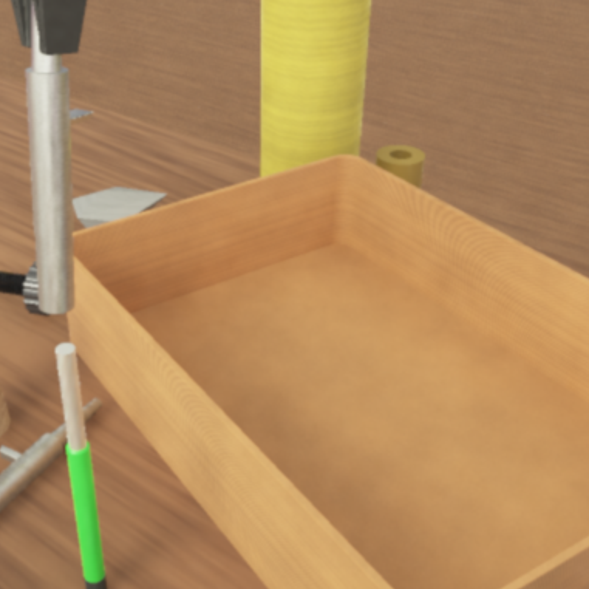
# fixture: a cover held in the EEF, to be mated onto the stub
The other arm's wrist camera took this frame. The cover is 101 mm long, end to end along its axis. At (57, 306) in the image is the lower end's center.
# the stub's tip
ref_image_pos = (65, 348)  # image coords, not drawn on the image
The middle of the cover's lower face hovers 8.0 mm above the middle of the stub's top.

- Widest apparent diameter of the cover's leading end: 36 px
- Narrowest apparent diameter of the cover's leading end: 16 px
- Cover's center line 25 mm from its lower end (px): (53, 227)
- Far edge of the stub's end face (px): (64, 343)
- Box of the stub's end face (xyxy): [55, 343, 74, 354]
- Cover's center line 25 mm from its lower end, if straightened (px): (47, 232)
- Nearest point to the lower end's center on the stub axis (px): (62, 326)
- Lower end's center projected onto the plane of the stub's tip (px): (60, 328)
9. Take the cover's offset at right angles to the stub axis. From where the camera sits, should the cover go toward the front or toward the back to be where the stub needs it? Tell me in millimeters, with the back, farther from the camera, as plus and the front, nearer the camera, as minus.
-10.6 mm
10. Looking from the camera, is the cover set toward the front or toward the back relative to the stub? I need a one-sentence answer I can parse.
It is set toward the back.
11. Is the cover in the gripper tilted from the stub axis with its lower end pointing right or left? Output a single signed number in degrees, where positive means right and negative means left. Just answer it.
-5
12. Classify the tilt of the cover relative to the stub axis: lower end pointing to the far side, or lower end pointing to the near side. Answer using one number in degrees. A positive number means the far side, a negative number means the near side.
-7
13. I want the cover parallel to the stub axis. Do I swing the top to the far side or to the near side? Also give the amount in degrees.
Near side, 7°
